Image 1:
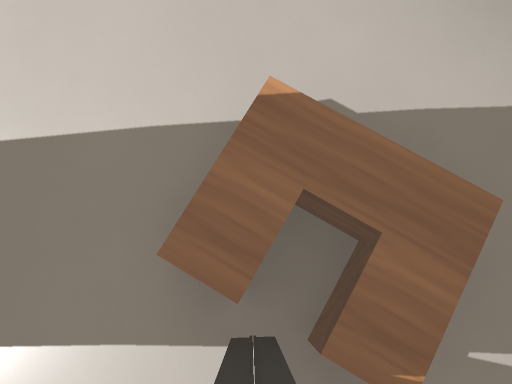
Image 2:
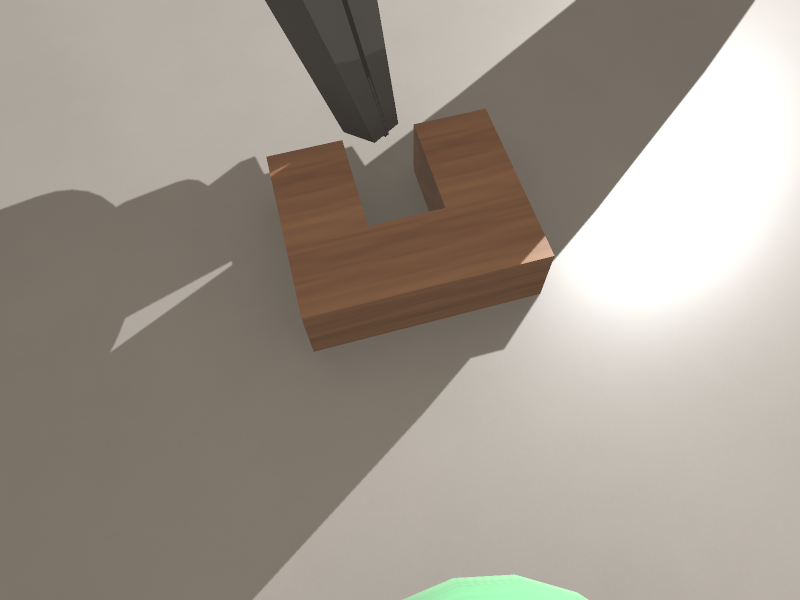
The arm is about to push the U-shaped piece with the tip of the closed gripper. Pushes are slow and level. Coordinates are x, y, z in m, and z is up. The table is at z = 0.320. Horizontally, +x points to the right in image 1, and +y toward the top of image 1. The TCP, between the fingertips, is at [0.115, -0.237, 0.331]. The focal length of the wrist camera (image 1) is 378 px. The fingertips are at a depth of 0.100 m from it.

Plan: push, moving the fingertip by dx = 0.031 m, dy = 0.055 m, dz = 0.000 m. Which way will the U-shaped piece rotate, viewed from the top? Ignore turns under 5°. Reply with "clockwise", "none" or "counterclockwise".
none
